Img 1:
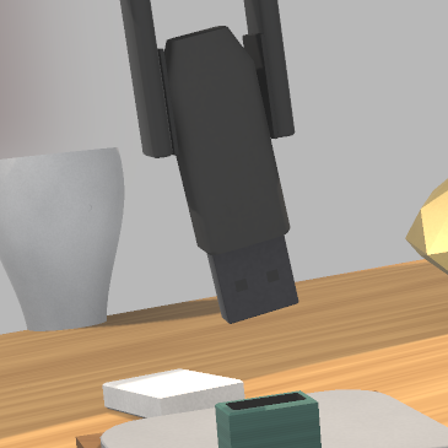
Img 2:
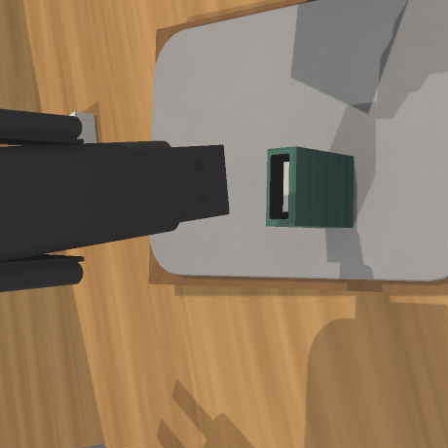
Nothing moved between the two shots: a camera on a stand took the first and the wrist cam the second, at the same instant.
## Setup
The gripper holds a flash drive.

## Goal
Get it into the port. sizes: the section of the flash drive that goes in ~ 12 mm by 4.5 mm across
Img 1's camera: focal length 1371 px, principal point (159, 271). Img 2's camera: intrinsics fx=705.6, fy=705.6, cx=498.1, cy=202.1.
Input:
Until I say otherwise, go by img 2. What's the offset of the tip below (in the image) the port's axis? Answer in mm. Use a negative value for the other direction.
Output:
-0.1
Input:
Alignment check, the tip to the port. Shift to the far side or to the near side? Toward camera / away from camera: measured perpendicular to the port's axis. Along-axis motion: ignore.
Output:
Far side
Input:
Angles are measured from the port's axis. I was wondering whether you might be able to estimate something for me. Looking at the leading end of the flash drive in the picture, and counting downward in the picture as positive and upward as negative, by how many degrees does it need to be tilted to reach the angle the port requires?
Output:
+9°
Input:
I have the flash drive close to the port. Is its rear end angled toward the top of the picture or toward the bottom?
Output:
Bottom
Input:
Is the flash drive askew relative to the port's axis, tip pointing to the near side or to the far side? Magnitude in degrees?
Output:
Far side, 5°
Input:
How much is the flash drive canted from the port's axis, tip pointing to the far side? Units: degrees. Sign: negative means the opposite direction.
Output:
5
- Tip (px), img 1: (260, 310)
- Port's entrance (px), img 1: (265, 401)
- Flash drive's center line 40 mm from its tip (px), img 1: (204, 67)
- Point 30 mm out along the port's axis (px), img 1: (251, 218)
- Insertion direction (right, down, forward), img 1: [0.09, 0.98, 0.16]
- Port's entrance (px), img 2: (279, 186)
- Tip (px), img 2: (218, 179)
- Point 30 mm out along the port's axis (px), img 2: (135, 171)
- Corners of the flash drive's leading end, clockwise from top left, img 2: (205, 145), (224, 144), (230, 214), (211, 214)
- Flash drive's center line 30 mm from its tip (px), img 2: (46, 198)
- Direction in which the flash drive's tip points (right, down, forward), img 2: [0.41, -0.11, 0.91]
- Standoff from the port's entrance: 15.2 mm
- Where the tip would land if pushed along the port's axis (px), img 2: (283, 186)
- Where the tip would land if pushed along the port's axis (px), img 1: (267, 402)
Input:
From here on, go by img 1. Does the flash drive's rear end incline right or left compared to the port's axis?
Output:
Left
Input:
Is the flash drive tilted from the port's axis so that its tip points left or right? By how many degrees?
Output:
Right, 8°
